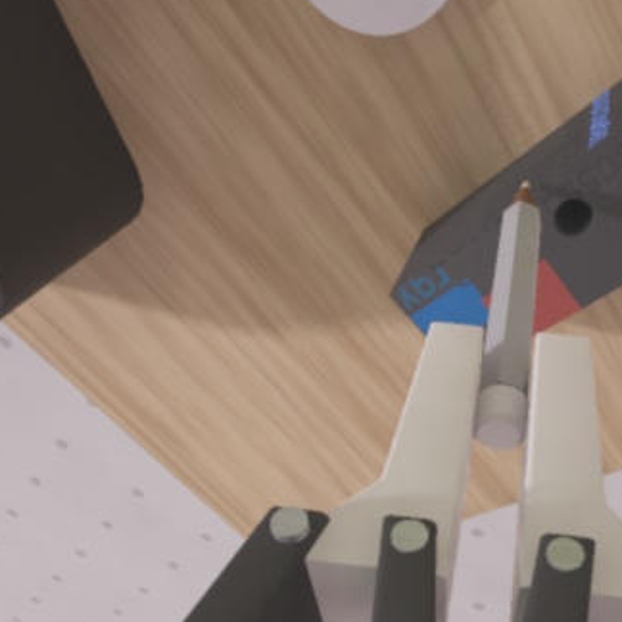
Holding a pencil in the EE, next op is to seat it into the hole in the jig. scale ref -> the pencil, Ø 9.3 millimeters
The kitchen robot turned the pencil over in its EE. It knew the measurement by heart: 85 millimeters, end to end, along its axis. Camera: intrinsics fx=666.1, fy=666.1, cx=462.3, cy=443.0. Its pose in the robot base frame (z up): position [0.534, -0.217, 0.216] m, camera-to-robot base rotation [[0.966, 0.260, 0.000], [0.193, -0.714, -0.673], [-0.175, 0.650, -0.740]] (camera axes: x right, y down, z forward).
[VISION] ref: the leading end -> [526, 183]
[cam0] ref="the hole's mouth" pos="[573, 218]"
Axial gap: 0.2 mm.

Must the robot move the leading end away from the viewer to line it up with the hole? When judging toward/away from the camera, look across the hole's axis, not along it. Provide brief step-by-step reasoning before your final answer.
Leading end at [526, 183], hole at [573, 218]
Gap along the axis ≈ 0.2 mm
Pushed straight in, it lands at [526, 183]
Its miss has a component of 26.1 px toward the viewer
Scale that way ≈ 3.94 px/mm
Offset = 26.1 / 3.94 = 6.6 mm
=> Yes
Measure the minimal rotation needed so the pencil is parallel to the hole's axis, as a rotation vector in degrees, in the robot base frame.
[-7, -5, 0]
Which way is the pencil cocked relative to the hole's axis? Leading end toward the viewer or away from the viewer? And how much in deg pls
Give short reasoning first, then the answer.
Leading end at [526, 183]
50 mm back along its center line: [512, 306]
If it were straight, that would be at [499, 276]
The difference has a component of 28.8 px away from the viewer
At about 4.55 px/mm, that's 28.8 / 4.55 = 6.3 mm
Its rear end leans asin(6.3 / 50) = 7° that way, so its leading end points toward the viewer
=> Toward, 7°
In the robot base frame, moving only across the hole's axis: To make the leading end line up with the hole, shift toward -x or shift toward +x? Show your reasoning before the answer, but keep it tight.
Move to the right ≈ 13.5 mm, along [1.00, 0.08, 0.00]
Move away from the viewer ≈ 6.6 mm, along [0.08, -1.00, 0.00]
x: 13.5 × 1.0 + 6.6 × 0.08 = 14.0 mm
=> +x
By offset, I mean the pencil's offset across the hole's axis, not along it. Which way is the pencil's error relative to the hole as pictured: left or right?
Left
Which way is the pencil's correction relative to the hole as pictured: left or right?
Right
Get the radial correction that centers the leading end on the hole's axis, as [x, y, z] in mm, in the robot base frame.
[14.0, -5.4, 0.0]
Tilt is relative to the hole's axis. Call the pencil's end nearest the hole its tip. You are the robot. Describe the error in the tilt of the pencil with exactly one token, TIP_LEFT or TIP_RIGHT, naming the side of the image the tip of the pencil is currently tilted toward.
TIP_LEFT
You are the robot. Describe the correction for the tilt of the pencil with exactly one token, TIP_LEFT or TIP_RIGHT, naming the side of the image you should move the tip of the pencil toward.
TIP_RIGHT
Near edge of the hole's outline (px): [578, 199]
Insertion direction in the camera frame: [0.17, -0.65, 0.74]
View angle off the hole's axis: 22°
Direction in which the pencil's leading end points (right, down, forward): [0.12, -0.75, 0.65]
